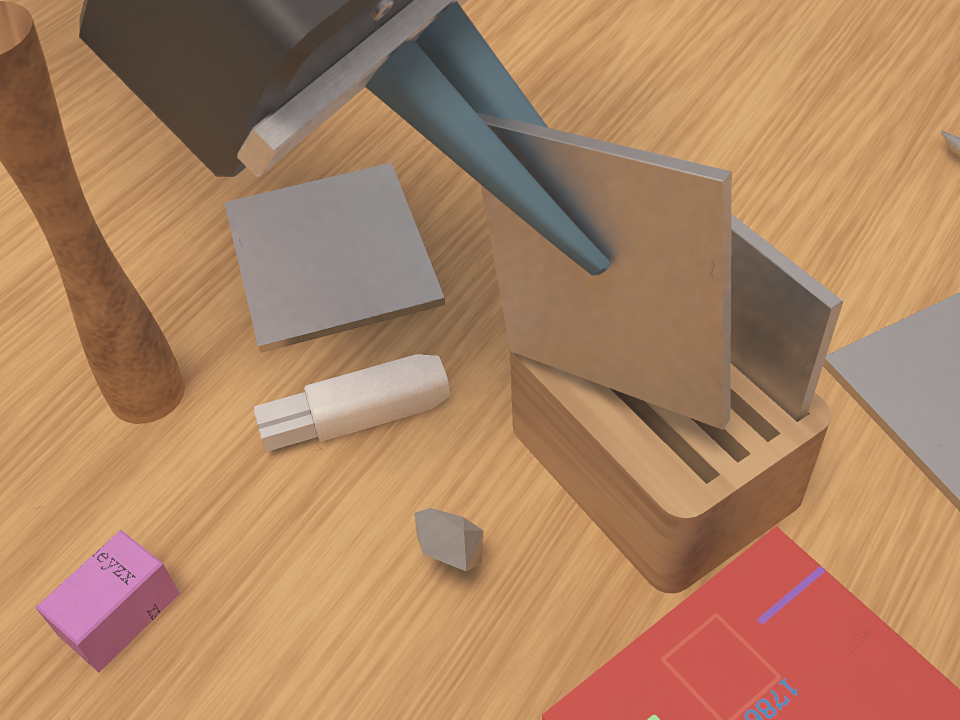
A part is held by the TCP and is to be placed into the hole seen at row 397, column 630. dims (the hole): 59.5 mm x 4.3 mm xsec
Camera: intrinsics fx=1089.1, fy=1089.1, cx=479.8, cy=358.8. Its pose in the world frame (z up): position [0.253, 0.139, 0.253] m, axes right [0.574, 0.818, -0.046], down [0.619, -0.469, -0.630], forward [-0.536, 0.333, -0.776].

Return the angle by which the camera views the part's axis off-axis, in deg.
46
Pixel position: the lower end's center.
[614, 384]
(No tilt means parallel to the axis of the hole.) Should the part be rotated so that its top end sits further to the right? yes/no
yes
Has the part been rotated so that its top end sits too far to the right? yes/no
no
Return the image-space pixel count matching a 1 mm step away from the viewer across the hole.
3.2
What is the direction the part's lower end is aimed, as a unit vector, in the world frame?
[0.18, 0.01, -0.98]
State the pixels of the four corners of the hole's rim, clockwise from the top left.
[549, 329], [562, 321], [720, 474], [706, 484]
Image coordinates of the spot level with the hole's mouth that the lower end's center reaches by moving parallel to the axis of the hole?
[612, 402]
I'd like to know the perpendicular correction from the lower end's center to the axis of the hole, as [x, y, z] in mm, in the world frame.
[1.4, 4.4, 0.0]
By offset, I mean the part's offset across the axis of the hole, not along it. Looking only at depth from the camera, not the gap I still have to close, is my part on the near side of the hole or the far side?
It's on the near side.
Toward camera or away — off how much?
2.0 mm toward the camera.
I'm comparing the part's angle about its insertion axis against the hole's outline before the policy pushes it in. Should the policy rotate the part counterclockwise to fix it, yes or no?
No.
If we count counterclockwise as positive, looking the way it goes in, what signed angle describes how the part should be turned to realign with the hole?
-20°
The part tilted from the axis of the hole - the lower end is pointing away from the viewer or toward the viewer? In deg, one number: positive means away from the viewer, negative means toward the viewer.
-7
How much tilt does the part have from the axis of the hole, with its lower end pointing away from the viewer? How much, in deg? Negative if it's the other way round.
-7
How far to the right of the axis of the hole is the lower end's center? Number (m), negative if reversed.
-0.0041
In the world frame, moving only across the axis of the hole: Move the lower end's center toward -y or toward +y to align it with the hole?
+y
